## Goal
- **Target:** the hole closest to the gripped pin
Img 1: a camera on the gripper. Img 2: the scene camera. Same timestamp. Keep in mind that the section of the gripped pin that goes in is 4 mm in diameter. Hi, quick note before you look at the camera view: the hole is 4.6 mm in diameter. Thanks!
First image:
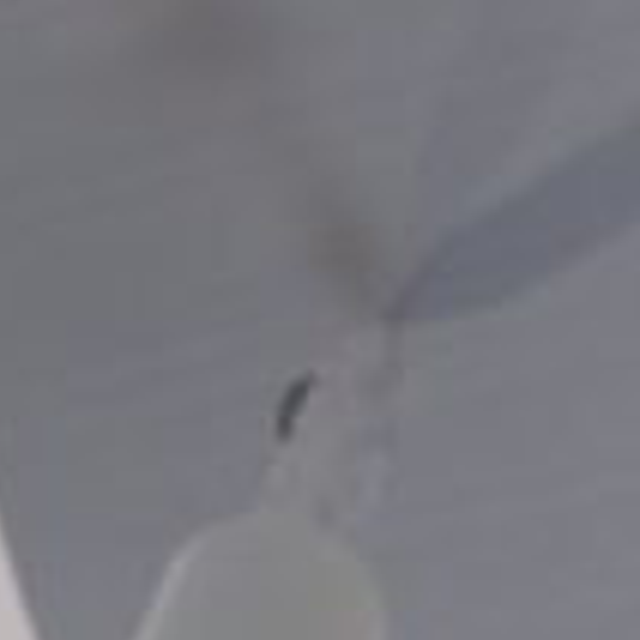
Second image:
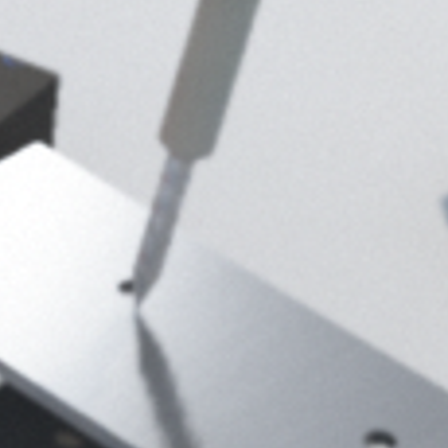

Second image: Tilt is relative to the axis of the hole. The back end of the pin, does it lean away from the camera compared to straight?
Yes
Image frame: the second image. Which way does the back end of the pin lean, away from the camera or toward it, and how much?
Away from the camera, 4 degrees.
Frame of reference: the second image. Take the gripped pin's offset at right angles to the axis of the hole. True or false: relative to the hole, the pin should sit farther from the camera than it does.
True
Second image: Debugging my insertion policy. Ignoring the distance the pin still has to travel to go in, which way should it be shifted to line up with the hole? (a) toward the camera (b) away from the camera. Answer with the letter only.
b
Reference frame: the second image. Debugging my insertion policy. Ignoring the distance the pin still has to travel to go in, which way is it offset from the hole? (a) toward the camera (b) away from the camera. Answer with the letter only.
a
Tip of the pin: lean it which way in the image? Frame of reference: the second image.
Right
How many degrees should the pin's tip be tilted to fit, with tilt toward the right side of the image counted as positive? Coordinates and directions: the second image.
13°
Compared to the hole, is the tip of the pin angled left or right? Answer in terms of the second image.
Left.
